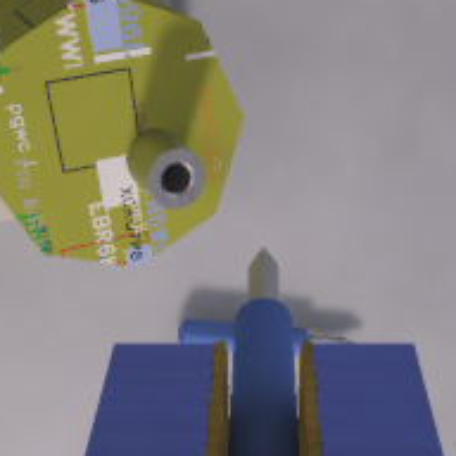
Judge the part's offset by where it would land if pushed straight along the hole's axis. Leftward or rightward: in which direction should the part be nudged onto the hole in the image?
Leftward
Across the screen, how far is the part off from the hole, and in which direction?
12 mm to the right
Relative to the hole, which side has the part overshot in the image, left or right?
Right
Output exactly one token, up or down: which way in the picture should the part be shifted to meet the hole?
up
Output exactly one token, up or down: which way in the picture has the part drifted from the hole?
down
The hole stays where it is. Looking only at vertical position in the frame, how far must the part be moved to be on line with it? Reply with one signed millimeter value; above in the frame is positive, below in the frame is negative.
+11 mm
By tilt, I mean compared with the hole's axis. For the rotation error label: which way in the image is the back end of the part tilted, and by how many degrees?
Left, 25°
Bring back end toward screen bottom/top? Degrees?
Toward screen top, 2°
